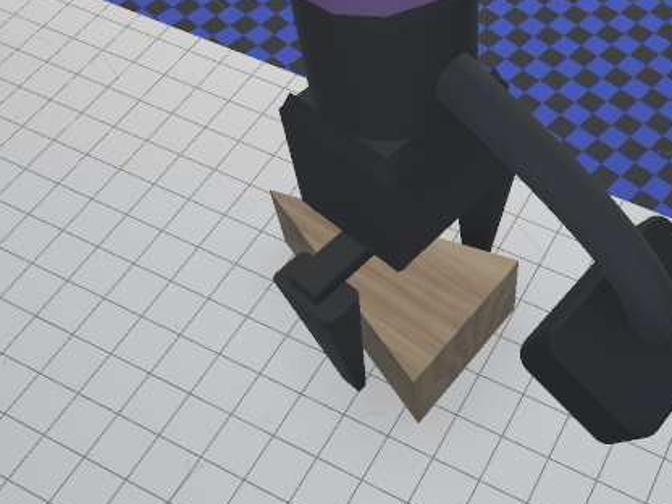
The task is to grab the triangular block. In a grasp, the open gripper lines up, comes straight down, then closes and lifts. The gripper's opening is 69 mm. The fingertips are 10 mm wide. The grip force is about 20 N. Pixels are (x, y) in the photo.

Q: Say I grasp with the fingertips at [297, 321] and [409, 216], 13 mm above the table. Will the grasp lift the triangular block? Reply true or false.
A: true
